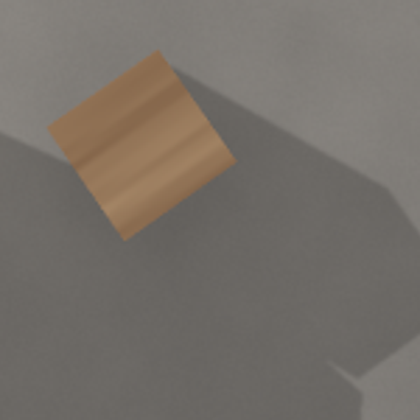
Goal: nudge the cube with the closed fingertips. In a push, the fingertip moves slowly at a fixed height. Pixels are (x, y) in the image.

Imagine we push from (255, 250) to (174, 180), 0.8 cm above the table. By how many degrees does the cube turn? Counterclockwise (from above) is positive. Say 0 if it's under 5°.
0
